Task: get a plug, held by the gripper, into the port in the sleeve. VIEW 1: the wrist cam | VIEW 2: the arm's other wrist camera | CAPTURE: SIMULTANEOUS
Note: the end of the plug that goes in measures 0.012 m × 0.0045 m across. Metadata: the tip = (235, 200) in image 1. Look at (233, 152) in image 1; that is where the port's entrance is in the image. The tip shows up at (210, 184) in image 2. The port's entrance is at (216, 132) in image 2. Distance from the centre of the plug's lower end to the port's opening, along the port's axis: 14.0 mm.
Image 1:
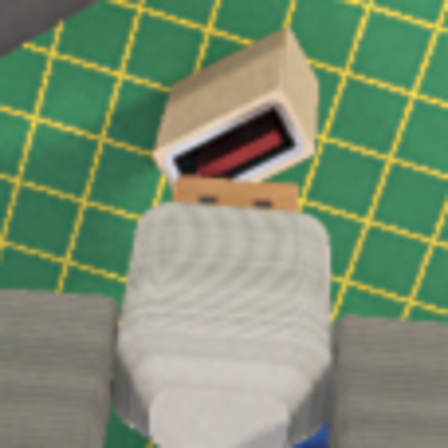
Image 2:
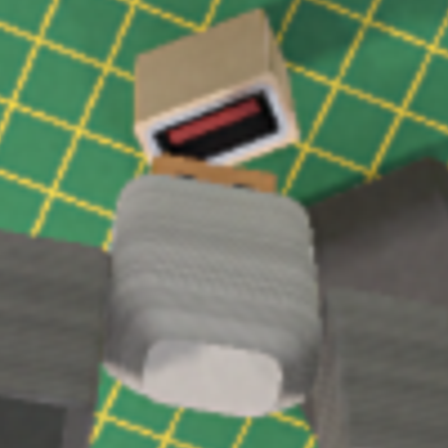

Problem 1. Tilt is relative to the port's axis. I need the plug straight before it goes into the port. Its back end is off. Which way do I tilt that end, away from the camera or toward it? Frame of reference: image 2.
Away from the camera.
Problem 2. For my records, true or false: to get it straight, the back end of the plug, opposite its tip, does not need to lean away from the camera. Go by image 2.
False
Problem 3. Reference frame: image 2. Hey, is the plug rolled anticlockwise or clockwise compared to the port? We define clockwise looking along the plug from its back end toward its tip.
Clockwise
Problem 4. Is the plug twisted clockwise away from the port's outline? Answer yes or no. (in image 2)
Yes
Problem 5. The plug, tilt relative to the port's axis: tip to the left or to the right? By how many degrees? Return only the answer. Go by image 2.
1° right
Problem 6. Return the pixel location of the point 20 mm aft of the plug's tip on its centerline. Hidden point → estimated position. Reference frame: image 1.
(228, 289)
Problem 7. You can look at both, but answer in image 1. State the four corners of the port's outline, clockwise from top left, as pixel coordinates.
(169, 158), (275, 105), (298, 147), (193, 198)
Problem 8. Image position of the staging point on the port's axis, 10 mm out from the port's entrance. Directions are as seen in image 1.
(227, 187)
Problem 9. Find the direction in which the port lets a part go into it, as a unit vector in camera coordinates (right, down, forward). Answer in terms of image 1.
[0.06, -0.43, 0.90]
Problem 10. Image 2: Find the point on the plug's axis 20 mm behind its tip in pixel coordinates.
(211, 262)
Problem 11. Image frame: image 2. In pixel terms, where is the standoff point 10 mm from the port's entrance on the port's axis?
(219, 167)
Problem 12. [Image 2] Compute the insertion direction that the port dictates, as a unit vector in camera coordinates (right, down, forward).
[-0.03, -0.39, 0.92]
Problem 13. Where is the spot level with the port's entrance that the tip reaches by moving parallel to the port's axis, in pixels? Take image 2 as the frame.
(206, 133)
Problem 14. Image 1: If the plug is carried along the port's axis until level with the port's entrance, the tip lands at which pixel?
(243, 150)
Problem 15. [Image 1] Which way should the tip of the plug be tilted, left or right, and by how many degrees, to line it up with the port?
Right, 2 degrees
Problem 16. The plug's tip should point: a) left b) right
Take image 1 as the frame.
b
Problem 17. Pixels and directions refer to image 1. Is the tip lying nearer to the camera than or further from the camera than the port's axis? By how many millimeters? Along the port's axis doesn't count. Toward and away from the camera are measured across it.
0.4 mm nearer
